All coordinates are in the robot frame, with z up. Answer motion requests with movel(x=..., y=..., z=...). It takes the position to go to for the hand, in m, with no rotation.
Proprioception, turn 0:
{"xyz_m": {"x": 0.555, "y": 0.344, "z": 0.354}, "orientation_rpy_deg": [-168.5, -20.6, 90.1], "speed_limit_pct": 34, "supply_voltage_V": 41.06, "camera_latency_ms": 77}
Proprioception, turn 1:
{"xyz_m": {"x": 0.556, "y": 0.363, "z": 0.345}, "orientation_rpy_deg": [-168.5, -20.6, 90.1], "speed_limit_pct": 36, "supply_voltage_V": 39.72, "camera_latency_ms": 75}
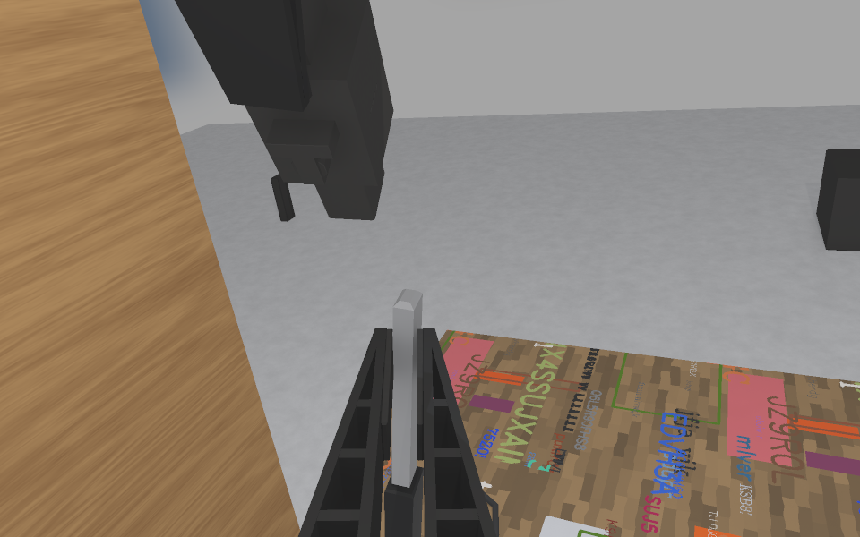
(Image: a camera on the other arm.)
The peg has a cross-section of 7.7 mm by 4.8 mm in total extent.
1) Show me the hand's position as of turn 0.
{"x": 0.555, "y": 0.344, "z": 0.354}
